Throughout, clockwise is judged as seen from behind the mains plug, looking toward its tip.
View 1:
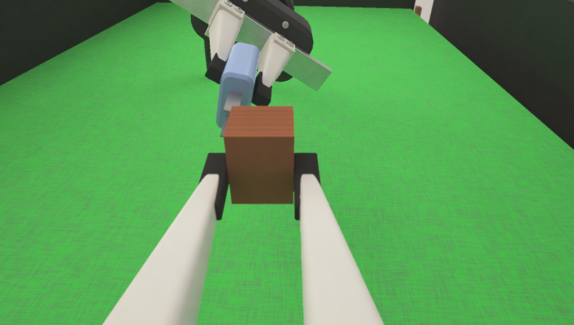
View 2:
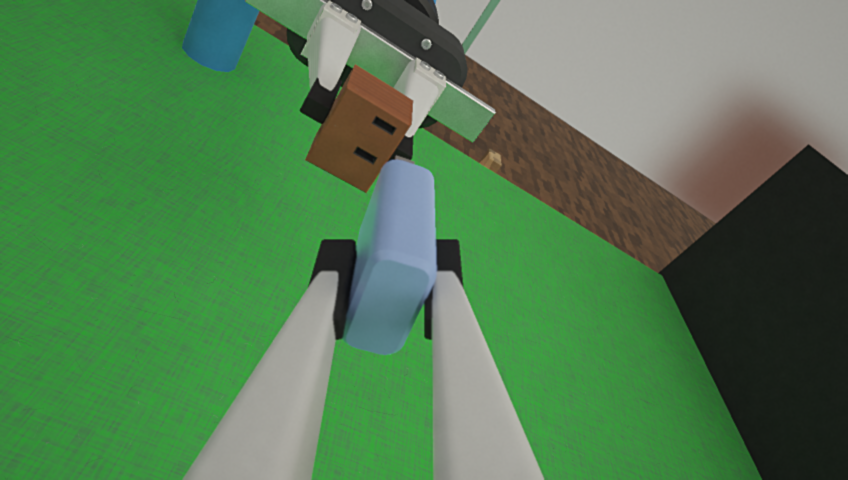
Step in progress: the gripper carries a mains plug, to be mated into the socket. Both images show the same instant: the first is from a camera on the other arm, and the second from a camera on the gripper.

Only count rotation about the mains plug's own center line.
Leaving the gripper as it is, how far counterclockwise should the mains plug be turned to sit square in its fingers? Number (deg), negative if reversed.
20
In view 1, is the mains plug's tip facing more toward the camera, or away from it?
toward
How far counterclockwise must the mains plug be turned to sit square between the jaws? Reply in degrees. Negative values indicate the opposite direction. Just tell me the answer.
20
